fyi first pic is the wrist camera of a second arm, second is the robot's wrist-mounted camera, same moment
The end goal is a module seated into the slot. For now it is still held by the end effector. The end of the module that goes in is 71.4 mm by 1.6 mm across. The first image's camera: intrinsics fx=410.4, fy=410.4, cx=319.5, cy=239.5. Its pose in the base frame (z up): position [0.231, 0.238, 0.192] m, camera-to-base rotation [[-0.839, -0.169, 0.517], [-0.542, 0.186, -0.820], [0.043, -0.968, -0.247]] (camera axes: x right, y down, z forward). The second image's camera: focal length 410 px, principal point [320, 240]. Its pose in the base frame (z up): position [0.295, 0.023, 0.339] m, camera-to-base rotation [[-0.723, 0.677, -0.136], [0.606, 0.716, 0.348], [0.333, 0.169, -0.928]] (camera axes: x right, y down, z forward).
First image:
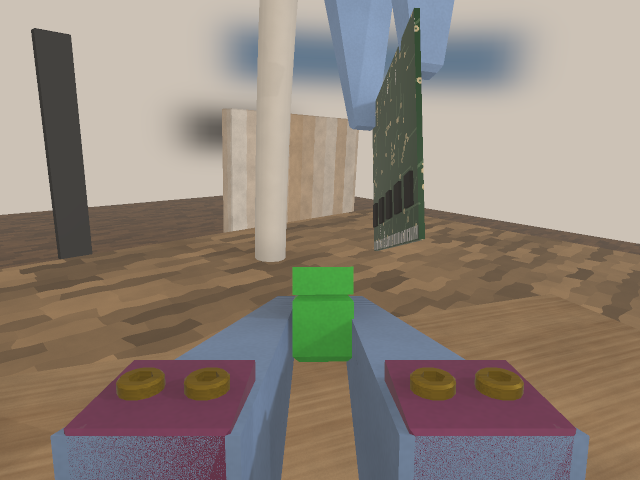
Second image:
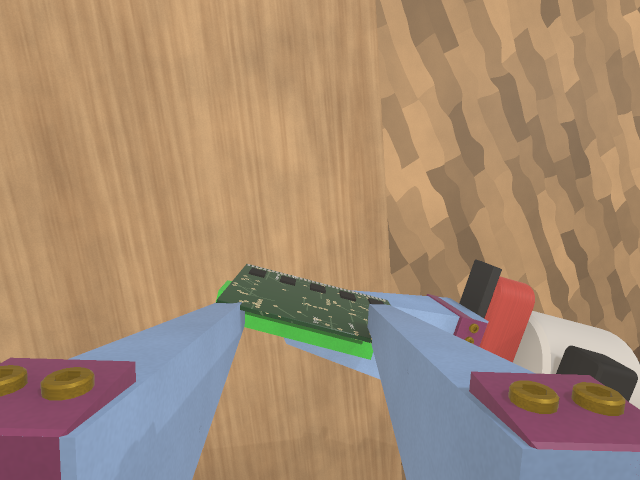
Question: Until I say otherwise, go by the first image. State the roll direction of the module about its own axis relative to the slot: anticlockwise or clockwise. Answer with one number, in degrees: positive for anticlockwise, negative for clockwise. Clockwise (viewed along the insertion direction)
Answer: 0
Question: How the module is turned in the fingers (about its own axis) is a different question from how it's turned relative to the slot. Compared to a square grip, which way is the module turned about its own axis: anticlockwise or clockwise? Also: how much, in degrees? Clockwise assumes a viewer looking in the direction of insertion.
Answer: 13° clockwise
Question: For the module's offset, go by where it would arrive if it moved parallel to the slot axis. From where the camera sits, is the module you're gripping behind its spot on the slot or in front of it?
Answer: In front
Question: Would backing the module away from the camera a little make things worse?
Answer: No
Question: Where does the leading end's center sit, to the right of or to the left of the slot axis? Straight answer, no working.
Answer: Right
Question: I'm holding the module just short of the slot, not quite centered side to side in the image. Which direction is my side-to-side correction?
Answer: Leftward.
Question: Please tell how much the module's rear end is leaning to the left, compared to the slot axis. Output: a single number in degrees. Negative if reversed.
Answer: 0
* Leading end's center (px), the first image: [393, 246]
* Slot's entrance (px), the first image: [319, 267]
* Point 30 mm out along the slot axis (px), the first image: [318, 184]
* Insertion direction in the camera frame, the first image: [0.01, 1.00, -0.07]
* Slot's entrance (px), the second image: [295, 325]
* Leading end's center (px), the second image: [317, 283]
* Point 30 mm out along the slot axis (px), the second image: [293, 348]
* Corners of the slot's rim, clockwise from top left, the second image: [230, 306], [360, 340], [359, 344], [229, 310]
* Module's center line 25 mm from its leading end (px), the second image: [318, 297]
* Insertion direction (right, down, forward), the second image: [-0.02, -0.13, 0.99]
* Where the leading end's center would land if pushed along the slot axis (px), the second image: [317, 280]
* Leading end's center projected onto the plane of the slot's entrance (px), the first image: [393, 266]
